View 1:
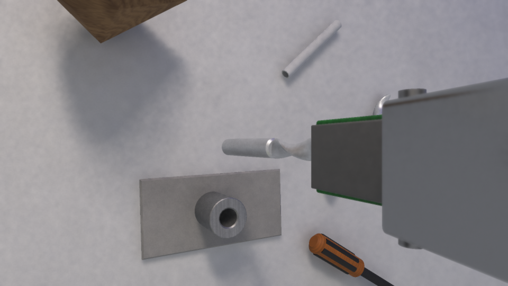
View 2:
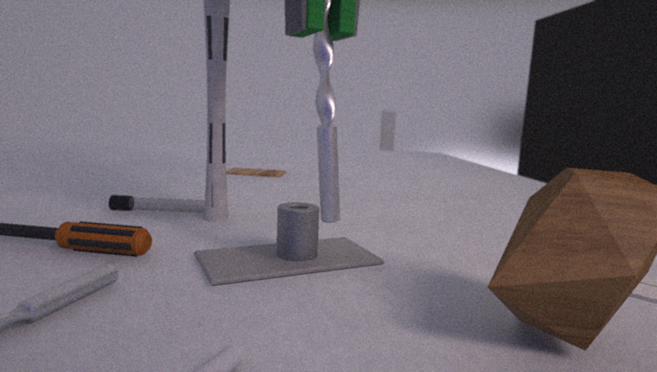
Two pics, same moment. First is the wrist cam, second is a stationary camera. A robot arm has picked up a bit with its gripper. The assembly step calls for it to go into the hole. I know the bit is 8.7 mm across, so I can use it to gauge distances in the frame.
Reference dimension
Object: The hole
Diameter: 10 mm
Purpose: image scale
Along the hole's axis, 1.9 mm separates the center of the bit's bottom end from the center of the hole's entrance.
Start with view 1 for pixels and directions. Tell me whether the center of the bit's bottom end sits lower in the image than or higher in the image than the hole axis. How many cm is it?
Higher, 3.60 cm

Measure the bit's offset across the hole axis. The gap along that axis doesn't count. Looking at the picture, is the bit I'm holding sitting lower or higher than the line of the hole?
higher

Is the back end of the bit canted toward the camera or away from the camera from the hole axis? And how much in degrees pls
Away, 5 deg

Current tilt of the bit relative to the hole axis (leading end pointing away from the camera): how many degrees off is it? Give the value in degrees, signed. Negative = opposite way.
-5

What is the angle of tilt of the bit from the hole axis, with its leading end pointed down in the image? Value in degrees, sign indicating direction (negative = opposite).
1

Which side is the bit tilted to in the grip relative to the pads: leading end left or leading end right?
Left

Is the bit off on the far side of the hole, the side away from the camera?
No
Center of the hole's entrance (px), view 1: (228, 218)
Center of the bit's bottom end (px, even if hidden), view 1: (228, 146)
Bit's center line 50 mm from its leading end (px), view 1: (286, 148)
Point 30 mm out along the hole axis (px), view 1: (254, 231)
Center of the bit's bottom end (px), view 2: (330, 220)
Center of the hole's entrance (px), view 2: (298, 206)
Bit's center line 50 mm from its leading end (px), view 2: (325, 105)
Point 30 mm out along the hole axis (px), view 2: (300, 148)
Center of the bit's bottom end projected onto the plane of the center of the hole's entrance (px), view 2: (330, 224)
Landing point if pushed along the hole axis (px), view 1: (226, 146)
